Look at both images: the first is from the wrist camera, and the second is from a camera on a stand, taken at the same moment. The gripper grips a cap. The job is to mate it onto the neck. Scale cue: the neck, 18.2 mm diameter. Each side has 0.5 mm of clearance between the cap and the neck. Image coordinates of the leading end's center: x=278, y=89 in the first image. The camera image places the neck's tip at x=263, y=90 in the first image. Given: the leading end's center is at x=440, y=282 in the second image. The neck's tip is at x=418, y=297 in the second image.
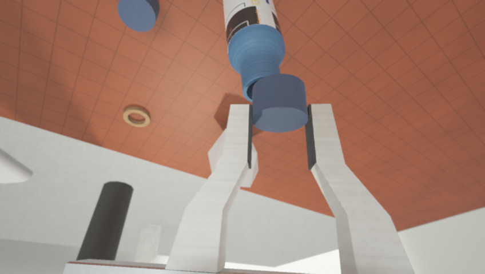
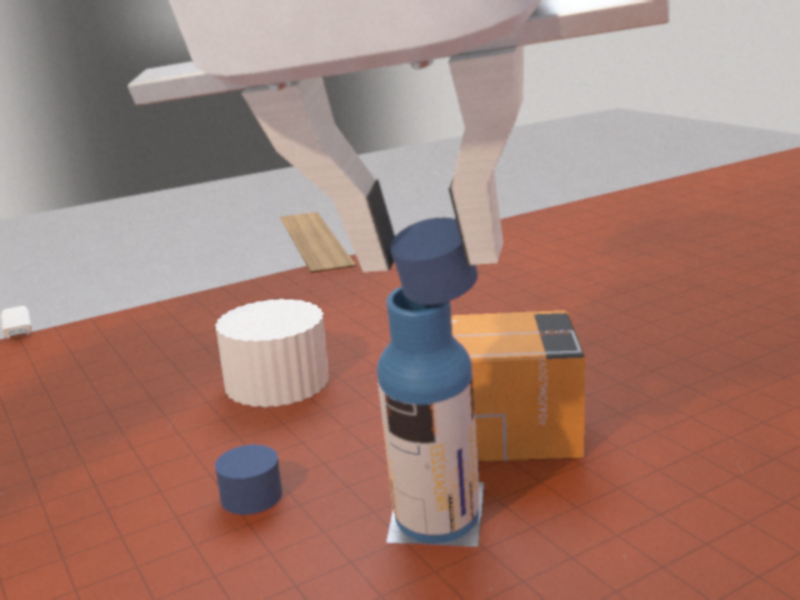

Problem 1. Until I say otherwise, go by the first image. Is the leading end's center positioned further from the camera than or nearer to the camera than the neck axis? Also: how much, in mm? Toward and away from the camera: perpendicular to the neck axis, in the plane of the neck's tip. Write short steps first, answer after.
The first image: leading end at x=278, y=89, neck at x=263, y=90
The second image: leading end at x=440, y=282, neck at x=418, y=297
Let g be the gap along the axis, d the offset away from the first image's camera, and s the offset to the right in the first image
s ≈ 6.4 mm
In the first image it looks 0.8 mm out along the axis: 0.76 g + 0.65 d - 0.03 s = 0.8
In the second image it looks 3.8 mm out along the axis: 0.86 g - 0.5 d - 0.07 s = 3.8
Solving: g = 3.5 mm, d = -2.5 mm
Final answer: 2.5 mm nearer
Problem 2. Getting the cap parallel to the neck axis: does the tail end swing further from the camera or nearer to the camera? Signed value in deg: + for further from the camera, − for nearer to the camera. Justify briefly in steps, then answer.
Leading end at x=278, y=89
10 mm back along its center line: x=279, y=110
If it were straight, that would be at x=282, y=108
The difference has a component of 1.1 px further from the camera
At about 1.44 px/mm, that's 1.1 / 1.44 = 0.8 mm
Its tail end leans asin(0.8 / 10) = 5° that way, so its leading end points nearer to the camera
Final answer: -5
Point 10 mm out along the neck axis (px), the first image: x=266, y=108
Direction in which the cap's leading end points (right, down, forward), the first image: [0.05, -0.91, 0.42]
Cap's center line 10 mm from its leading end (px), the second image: x=432, y=252
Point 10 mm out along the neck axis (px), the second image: x=415, y=266
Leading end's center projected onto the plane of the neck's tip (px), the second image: x=441, y=292
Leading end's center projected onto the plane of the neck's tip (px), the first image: x=277, y=83
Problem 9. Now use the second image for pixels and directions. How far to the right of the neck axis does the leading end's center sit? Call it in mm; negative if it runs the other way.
6.6
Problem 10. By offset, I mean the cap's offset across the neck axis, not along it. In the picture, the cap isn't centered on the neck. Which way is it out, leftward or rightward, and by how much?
Rightward, 6.6 mm
